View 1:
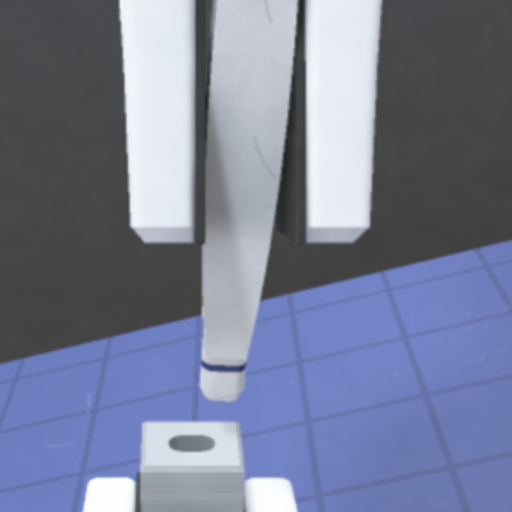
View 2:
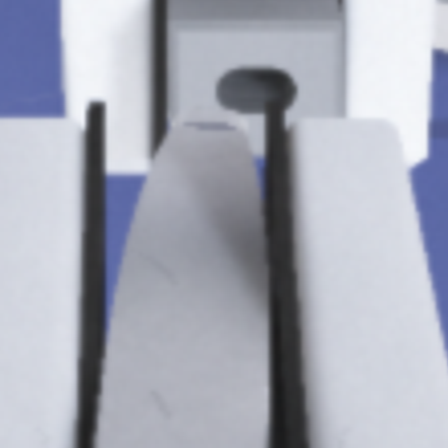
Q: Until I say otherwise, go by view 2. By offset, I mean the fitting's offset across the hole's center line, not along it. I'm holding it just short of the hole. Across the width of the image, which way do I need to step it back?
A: To the right.
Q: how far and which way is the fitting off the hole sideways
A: 3 mm left
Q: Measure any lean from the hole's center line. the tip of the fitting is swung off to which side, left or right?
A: right
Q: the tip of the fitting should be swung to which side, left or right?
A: left
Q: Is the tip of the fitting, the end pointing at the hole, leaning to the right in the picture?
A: Yes
